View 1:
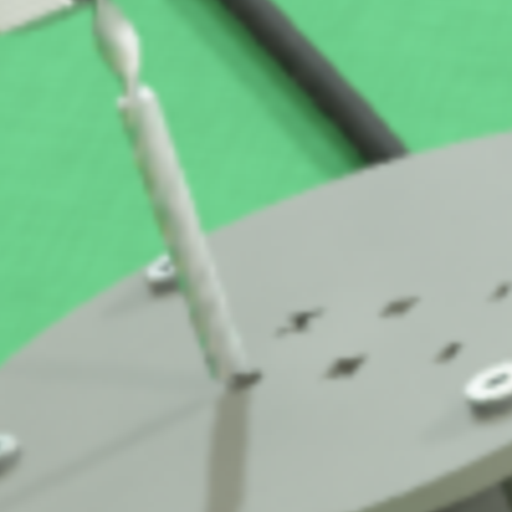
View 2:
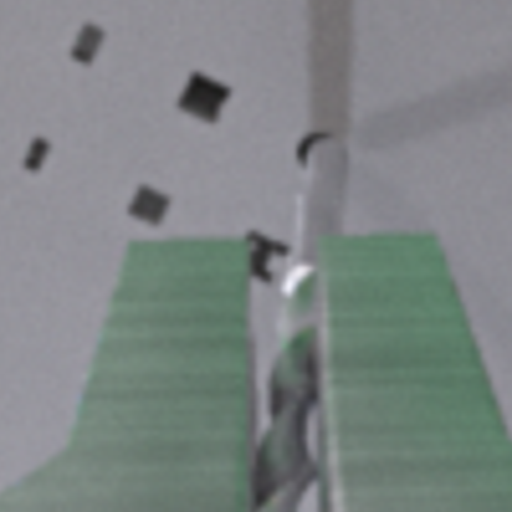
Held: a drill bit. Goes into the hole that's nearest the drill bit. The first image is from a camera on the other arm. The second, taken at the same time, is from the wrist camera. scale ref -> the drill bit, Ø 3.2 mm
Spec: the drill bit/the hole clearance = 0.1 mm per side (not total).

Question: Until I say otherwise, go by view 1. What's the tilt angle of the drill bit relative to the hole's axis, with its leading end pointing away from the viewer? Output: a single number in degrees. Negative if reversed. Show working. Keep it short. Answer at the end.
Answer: If it were straight, the drill bit would be seen about 70° from end-on
It's seen about 69° from end-on
Its tail end leans 70 - 69 = 1° toward the viewer, so its leading end points away from the viewer
Answer: 1

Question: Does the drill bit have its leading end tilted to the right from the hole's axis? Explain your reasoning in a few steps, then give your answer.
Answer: Leading end at (230, 374)
30 mm back along its center line: (112, 34)
If it were straight, that would be at (92, 40)
The difference has a component of 20.6 px to the right
At about 12.76 px/mm, that's 20.6 / 12.76 = 1.6 mm
Its tail end leans asin(1.6 / 30) = 3° that way, so its leading end points to the left
Answer: No

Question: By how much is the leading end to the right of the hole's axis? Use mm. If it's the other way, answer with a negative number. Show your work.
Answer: Leading end at (230, 374), hole at (243, 381)
Gap along the axis ≈ 1.1 mm
Pushed straight in, it lands at (234, 385)
Its miss has a component of 9.7 px to the left
Scale that way ≈ 12.14 px/mm
Offset = 9.7 / 12.14 = 0.8 mm
Answer: -0.8

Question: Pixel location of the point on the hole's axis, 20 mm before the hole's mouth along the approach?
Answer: (154, 163)

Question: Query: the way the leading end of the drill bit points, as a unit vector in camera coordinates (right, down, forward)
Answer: [0.32, 0.82, 0.47]

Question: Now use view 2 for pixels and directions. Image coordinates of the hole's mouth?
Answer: (318, 153)

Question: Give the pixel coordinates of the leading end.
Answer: (328, 155)

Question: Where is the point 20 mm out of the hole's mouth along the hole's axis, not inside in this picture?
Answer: (320, 257)

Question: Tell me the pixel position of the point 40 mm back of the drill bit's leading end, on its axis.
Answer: (293, 419)

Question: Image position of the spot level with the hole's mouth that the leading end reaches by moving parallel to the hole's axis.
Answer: (328, 150)

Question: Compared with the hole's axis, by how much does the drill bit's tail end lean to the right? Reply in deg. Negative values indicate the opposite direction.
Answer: -3

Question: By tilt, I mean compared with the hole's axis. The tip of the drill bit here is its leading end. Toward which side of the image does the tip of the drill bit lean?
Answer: Right
